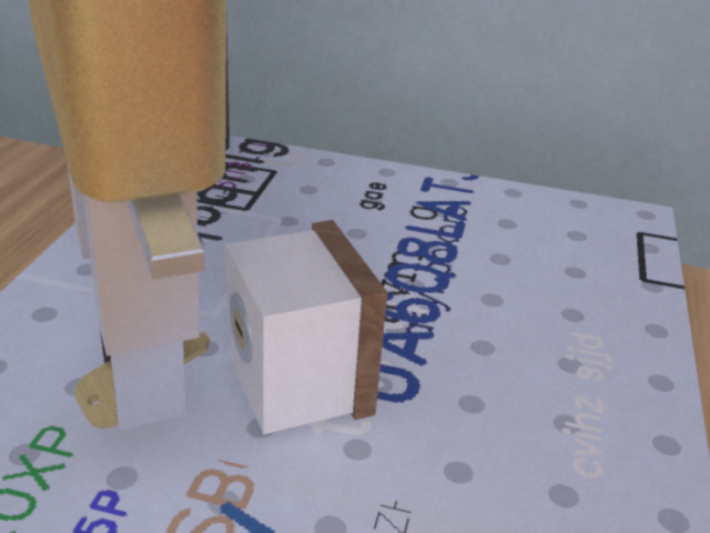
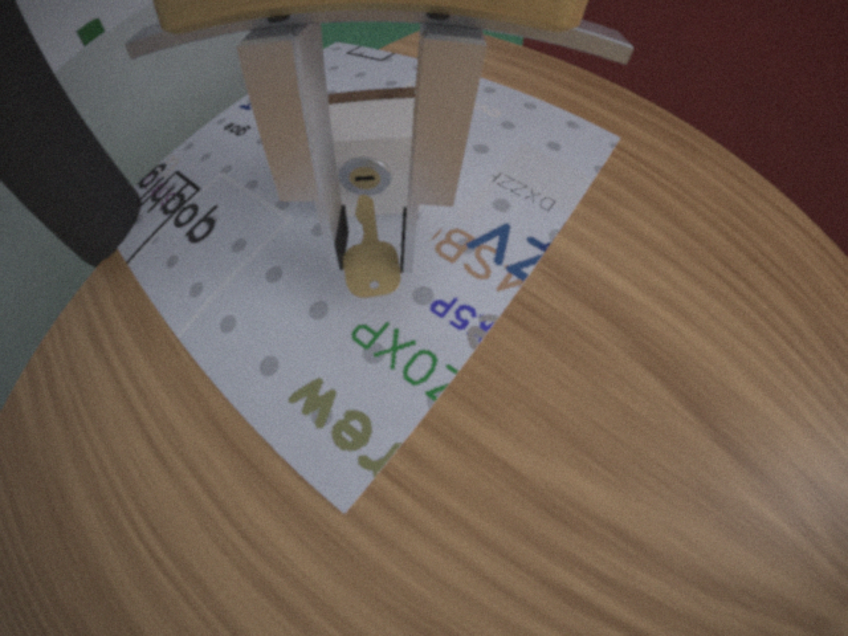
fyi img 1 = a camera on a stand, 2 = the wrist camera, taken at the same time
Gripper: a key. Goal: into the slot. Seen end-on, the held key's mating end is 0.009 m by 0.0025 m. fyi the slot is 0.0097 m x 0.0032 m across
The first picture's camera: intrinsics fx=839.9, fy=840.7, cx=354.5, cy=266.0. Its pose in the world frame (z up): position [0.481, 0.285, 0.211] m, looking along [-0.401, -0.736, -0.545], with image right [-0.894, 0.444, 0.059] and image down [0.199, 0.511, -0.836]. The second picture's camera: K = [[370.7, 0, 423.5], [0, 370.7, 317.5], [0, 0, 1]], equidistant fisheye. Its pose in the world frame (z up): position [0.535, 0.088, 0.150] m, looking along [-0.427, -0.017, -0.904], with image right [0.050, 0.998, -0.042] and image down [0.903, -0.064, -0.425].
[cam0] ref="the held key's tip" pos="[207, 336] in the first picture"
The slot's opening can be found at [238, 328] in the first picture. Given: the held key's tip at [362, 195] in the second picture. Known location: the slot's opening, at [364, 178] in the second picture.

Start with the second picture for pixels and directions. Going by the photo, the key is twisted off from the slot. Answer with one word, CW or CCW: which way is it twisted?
CW
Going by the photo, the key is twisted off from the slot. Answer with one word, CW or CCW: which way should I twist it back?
CCW
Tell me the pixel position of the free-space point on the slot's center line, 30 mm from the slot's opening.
[356, 226]
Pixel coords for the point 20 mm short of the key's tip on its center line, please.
[367, 235]
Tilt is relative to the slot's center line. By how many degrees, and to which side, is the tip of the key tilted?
14° to the left
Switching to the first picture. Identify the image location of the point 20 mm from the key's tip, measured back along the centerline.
[156, 366]
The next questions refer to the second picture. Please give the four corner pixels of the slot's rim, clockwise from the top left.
[354, 176], [374, 175], [375, 180], [355, 181]
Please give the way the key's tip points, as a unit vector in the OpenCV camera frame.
[-0.16, -0.98, 0.14]
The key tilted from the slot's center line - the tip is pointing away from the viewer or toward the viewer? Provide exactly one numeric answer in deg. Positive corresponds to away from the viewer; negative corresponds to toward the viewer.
-14
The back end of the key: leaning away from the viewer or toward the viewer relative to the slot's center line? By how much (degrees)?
14° away
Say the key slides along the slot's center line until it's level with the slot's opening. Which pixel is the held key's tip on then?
[365, 179]
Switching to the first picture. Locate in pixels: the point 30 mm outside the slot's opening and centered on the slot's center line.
[152, 345]
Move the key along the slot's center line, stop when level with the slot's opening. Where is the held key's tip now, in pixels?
[239, 330]
